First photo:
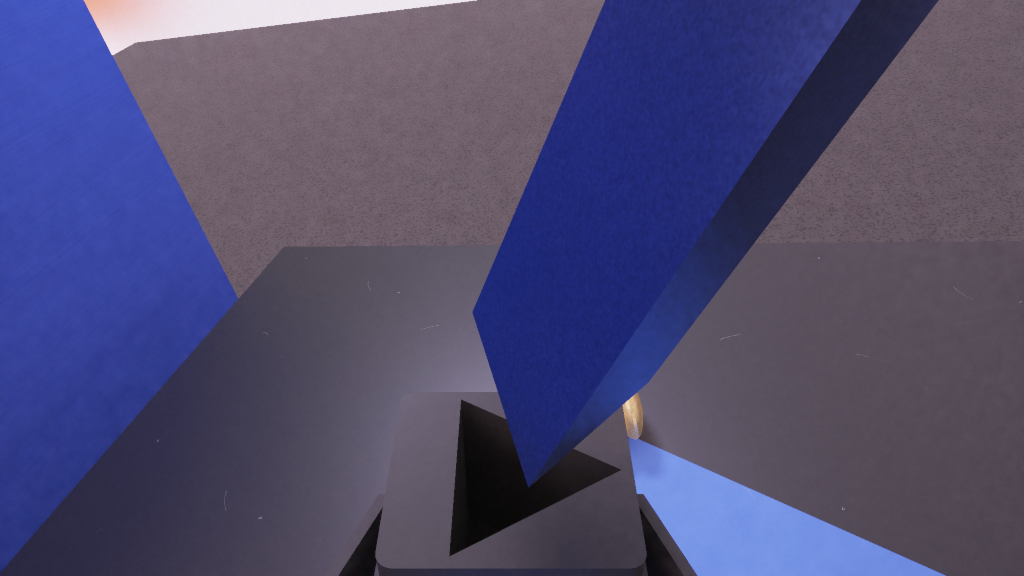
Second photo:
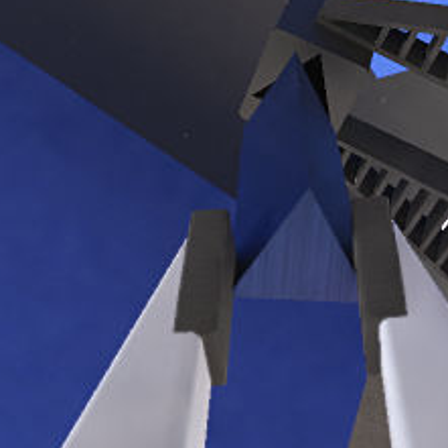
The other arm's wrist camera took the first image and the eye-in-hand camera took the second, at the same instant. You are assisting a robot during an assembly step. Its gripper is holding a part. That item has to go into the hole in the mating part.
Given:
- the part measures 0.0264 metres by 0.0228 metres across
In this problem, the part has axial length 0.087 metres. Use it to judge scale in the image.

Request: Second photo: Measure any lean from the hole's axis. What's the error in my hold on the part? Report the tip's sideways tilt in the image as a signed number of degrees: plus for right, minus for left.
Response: -8°
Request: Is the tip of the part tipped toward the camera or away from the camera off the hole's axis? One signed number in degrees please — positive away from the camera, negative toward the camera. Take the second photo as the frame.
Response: 18
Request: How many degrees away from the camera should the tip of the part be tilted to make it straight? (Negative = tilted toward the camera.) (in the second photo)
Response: -18°
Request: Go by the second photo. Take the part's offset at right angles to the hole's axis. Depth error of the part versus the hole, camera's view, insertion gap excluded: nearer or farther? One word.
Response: nearer
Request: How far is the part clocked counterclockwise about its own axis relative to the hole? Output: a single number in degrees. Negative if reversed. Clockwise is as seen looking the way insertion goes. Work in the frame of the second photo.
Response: 18
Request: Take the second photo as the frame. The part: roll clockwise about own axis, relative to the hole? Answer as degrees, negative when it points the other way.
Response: -18
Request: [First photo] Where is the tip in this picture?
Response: [551, 388]
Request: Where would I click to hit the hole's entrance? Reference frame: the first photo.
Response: [511, 469]
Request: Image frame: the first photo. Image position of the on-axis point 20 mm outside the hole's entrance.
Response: [510, 367]
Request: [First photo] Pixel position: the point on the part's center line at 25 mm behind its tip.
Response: [632, 255]
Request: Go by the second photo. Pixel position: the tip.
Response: [291, 104]
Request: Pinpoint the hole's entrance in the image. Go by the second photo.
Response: [301, 94]
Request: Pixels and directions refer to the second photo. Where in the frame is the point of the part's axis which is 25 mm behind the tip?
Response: [293, 137]
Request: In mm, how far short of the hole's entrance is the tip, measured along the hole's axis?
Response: 14 mm
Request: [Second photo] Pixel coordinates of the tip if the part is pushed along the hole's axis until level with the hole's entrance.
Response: [301, 78]
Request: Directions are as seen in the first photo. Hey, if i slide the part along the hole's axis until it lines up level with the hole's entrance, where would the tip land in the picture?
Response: [548, 459]
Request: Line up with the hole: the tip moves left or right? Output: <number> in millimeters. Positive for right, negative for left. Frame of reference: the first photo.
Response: -5
